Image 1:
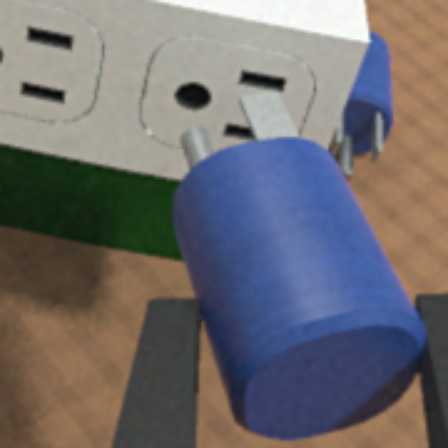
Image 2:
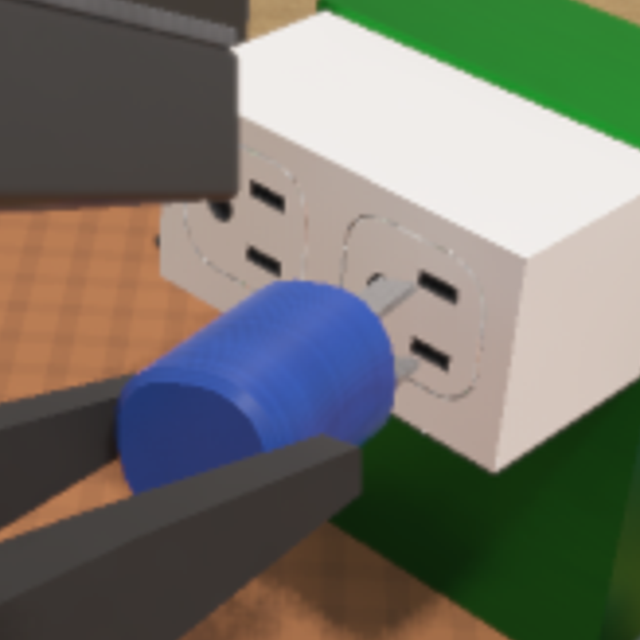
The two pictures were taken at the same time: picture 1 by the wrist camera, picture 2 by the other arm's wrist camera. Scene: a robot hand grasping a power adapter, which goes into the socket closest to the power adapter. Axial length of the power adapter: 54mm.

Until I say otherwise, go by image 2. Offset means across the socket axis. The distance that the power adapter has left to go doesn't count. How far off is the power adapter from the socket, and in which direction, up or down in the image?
1.5 mm up
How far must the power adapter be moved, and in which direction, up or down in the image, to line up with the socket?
1.5 mm down
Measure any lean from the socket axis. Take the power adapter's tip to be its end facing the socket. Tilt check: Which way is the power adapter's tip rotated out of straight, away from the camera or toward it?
The tip is rotated 16° away from the camera.
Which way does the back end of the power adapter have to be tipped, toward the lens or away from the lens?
Away from the lens
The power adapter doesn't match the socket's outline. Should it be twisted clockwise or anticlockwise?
clockwise
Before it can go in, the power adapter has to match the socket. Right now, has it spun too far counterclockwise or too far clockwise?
counterclockwise
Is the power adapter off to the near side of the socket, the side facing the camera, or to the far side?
near
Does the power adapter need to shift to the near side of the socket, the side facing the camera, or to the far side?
far
